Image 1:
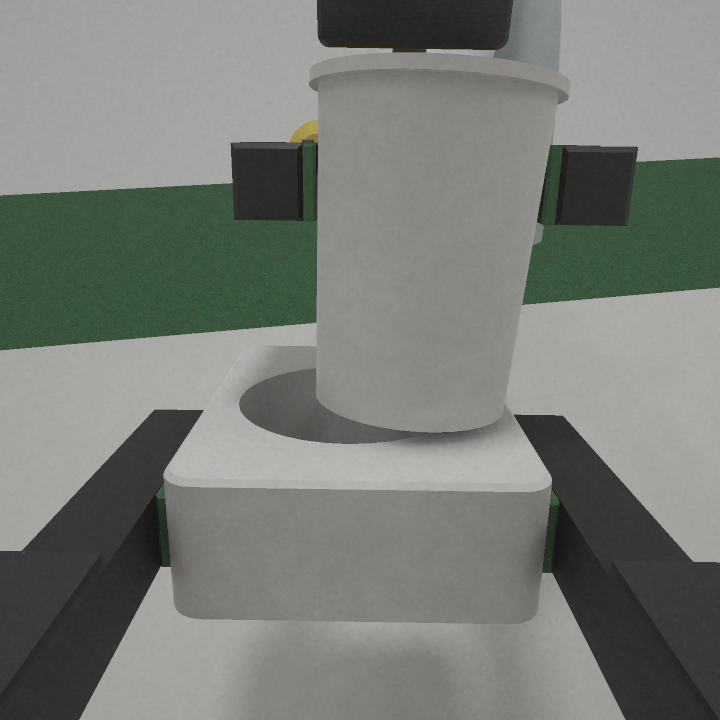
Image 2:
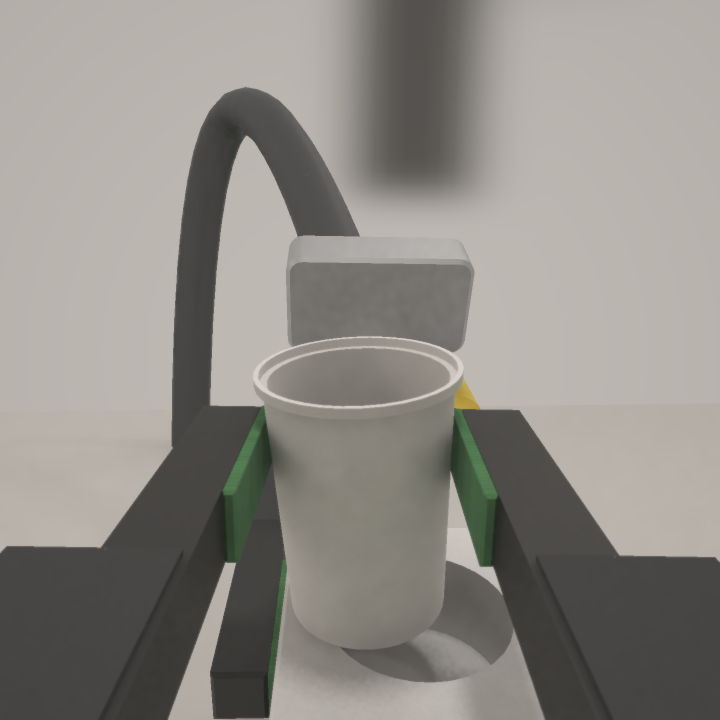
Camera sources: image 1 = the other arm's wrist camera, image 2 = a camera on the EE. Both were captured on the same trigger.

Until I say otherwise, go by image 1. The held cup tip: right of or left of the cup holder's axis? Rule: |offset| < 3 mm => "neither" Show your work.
Tip at (408, 397), cup holder at (349, 398)
Gap along the axis ≈ 1.8 mm
Pushed straight in, it lands at (408, 407)
Its miss has a component of 59.7 px right
Scale that way ≈ 5.35 px/mm
Offset = 59.7 / 5.35 = 11.2 mm
Answer: Right

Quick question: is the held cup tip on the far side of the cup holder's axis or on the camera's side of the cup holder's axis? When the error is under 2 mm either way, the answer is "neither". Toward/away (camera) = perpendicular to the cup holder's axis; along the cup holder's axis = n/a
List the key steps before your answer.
Image 1: tip at (408, 397), cup holder at (349, 398)
Image 2: tip at (367, 592), cup holder at (418, 609)
Let g be the gap along the axis, d the offset away from image 1's camera, and s the offset to the right in image 1
s ≈ 11.2 mm
In image 1 it looks 0.3 mm out along the axis: 0.94 g + 0.35 d - 0.02 s = 0.3
In image 2 it looks 2.7 mm out along the axis: 0.79 g - 0.61 d - 0.07 s = 2.7
Solving: g = 1.8 mm, d = -3.4 mm
Answer: Camera's side

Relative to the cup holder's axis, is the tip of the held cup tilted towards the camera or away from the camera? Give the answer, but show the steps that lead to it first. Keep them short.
If it were straight, the held cup would be seen about 70° from end-on
It's seen about 72° from end-on
Its tail end leans 72 - 70 = 2° away from the camera, so its tip points towards the camera
Answer: Towards

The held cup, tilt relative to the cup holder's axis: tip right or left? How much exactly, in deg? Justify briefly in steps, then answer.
Tip at (408, 397)
50 mm back along its center line: (434, 107)
If it were straight, that would be at (419, 106)
The difference has a component of 15.8 px right
At about 6.17 px/mm, that's 15.8 / 6.17 = 2.6 mm
Its tail end leans asin(2.6 / 50) = 3° that way, so its tip points left
Answer: Left, 3°

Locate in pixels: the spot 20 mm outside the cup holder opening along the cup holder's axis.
(350, 295)

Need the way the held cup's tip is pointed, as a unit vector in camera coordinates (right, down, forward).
[-0.06, 0.97, 0.24]

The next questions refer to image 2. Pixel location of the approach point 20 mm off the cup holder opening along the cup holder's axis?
(421, 530)

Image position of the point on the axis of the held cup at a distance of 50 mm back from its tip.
(358, 386)

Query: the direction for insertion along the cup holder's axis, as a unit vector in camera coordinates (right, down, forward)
[-0.01, 0.96, 0.28]

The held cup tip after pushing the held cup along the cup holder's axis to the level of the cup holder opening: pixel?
(367, 599)

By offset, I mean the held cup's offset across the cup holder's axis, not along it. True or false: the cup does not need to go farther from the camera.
True

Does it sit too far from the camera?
Yes.

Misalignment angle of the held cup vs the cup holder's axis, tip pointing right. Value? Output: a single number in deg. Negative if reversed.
3
